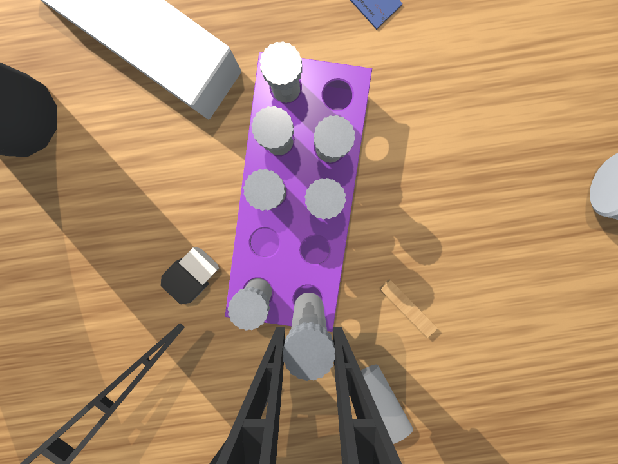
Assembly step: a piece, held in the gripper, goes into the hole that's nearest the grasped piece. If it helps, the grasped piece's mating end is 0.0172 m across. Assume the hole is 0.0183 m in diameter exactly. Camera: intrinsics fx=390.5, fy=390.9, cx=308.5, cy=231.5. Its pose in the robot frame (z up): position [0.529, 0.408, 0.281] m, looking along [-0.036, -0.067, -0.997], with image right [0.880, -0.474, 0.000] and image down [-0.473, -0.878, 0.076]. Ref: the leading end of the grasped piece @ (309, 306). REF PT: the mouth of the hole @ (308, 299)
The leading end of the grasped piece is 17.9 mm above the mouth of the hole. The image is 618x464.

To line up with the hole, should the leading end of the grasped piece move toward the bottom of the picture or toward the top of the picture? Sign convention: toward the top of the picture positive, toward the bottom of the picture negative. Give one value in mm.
-0.5
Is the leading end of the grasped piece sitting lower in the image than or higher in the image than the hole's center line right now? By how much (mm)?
0.5 mm higher
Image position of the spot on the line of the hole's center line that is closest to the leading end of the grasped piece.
(307, 307)
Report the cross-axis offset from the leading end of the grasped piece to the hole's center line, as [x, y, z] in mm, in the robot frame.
[-0.8, -0.2, 0.0]
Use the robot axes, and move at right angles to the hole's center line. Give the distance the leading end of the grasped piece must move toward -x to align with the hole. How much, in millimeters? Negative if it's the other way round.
0.8
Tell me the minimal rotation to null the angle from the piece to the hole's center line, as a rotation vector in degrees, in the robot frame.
[0, 0, 0]
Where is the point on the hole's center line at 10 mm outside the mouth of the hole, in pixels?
(307, 303)
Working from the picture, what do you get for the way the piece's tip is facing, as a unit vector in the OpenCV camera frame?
[0.00, -0.08, 1.00]
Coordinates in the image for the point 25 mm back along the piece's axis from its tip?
(309, 319)
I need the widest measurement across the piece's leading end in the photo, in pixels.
26
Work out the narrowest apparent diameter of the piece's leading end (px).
25
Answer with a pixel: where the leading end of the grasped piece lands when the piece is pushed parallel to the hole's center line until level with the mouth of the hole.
(309, 299)
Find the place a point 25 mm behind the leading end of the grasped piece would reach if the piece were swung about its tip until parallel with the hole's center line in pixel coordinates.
(309, 319)
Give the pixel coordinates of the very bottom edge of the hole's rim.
(308, 313)
